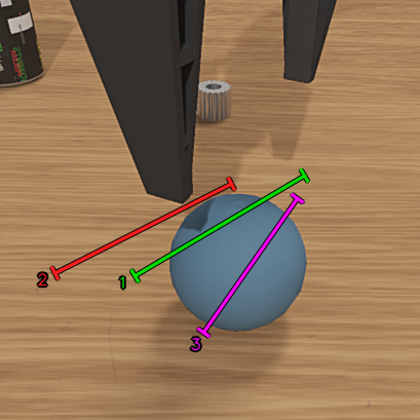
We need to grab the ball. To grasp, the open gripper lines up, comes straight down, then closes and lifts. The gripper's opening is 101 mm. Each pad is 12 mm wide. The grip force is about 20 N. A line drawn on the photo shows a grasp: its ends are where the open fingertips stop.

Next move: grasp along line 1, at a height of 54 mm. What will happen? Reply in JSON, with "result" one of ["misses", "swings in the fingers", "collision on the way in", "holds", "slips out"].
{"result": "slips out"}
